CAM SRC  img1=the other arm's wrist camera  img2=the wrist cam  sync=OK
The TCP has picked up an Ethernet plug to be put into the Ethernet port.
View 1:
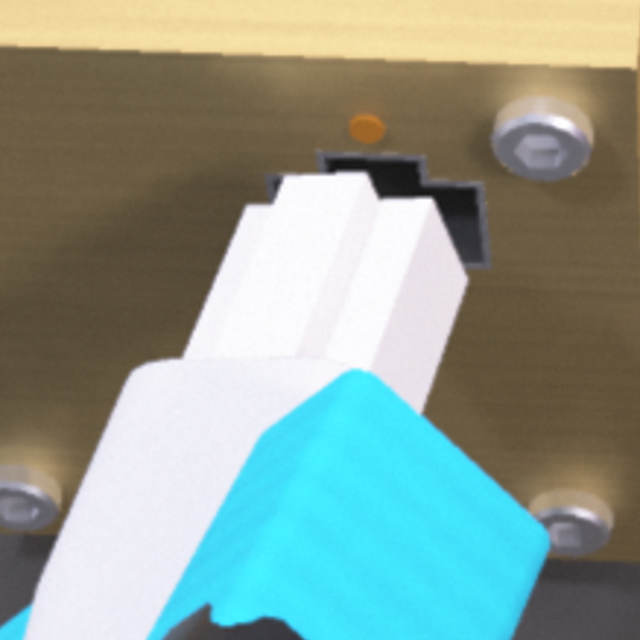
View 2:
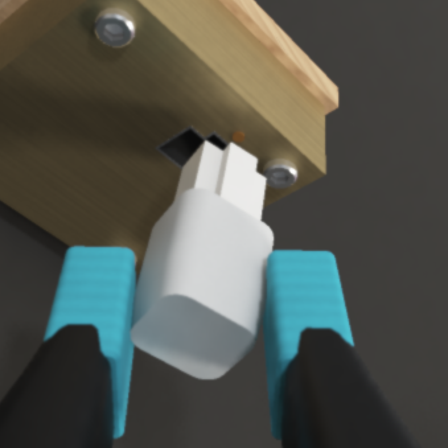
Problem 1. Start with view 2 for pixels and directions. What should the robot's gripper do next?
Tilt the Ethernet plug's back end 4° right and 8° farther from the camera, pivoting on its leading end. Turn it 15° clockwise, as seen from its back end. Move the Ethernet plug 4 mm left and 4 mm farther from the camera. Then guide it straight in.
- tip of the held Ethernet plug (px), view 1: [358, 240]
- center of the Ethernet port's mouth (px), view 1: [379, 221]
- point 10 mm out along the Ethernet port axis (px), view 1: [359, 352]
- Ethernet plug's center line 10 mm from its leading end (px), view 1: [309, 368]
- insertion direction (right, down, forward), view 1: [0.08, -0.79, 0.61]
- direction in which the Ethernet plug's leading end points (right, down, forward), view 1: [0.22, -0.74, 0.64]
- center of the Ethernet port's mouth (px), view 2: [199, 159]
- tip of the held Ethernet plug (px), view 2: [224, 171]
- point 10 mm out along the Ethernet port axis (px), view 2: [194, 203]
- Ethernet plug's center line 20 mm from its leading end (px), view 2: [208, 256]
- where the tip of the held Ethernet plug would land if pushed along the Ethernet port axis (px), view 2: [227, 143]
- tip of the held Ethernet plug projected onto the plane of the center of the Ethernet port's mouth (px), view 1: [372, 155]
